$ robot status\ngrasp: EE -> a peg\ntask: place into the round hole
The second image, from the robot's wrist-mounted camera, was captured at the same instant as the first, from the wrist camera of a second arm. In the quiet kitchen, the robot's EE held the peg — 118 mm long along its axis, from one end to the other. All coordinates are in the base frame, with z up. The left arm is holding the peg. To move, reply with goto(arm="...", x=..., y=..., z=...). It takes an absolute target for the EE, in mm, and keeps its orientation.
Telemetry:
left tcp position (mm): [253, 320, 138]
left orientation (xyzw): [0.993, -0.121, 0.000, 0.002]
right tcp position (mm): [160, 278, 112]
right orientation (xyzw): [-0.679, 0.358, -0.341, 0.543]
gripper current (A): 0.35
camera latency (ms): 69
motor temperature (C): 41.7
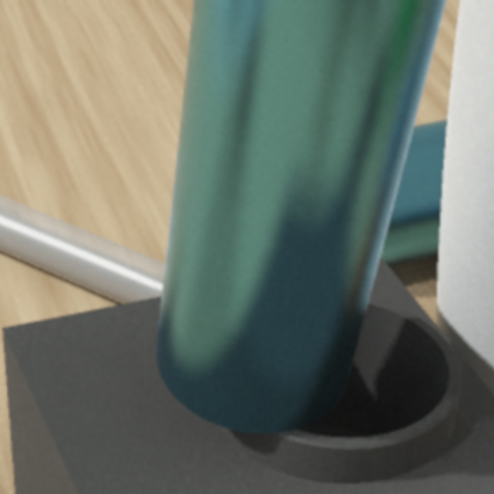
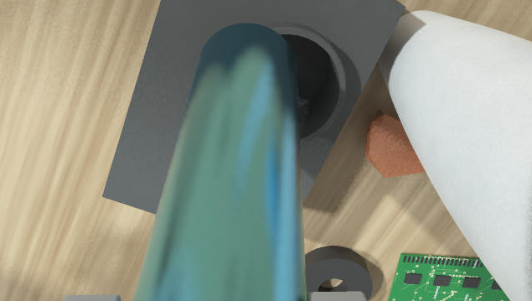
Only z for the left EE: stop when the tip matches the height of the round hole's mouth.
goto(arm="left", x=253, y=320, z=135)
